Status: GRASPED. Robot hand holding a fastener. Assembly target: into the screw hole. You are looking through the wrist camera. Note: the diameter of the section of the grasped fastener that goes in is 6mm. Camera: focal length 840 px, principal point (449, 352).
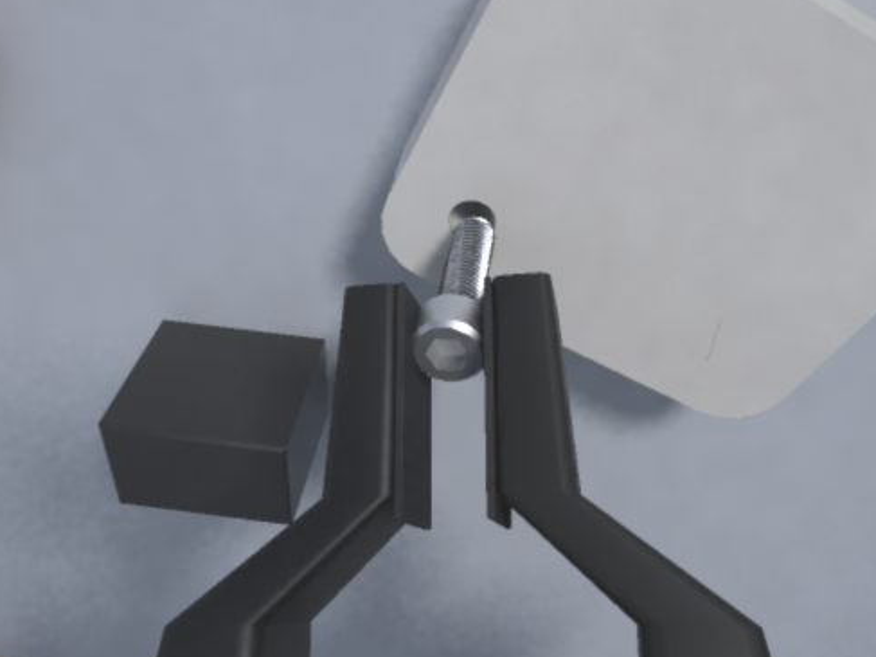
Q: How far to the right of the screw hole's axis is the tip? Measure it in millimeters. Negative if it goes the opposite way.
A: +0.7
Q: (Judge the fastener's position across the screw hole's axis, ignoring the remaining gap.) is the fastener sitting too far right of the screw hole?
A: yes
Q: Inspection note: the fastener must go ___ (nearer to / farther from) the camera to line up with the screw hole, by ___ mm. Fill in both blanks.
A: Nearer to, 1.0 mm
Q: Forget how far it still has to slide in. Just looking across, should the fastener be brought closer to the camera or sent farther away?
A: closer
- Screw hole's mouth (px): (471, 221)
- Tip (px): (474, 234)
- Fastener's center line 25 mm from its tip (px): (450, 342)
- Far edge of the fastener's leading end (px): (472, 251)
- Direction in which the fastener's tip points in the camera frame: [0.14, -0.62, 0.77]
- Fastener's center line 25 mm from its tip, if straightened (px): (457, 342)
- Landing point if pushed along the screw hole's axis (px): (475, 228)
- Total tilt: 2°
